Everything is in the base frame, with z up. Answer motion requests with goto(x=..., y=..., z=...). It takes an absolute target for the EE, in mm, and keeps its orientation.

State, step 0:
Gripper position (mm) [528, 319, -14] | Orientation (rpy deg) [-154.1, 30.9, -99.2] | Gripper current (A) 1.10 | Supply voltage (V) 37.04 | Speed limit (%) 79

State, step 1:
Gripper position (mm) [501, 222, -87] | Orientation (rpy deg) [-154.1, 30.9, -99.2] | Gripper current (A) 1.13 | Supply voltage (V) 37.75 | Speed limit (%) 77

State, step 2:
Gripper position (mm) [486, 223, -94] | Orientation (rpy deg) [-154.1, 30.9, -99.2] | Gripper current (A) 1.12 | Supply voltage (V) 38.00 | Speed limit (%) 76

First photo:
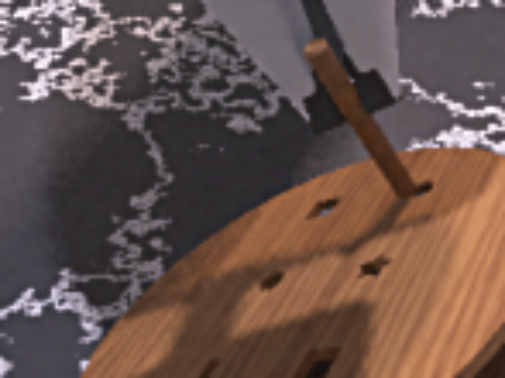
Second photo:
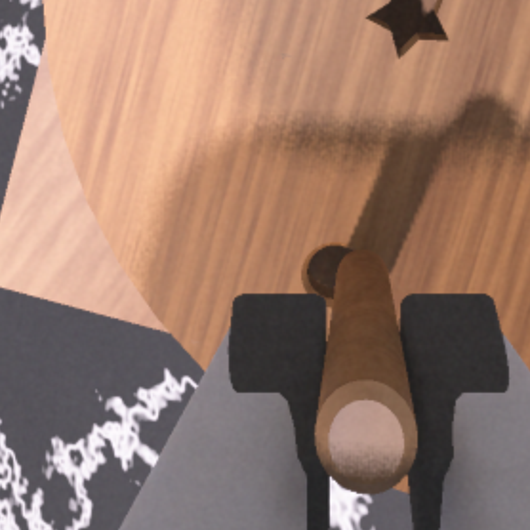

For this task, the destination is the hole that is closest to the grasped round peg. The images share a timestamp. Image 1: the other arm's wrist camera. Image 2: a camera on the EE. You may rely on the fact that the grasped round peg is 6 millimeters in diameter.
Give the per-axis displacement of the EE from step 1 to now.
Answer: [-15, 1, -7]
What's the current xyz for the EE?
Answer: [486, 223, -94]
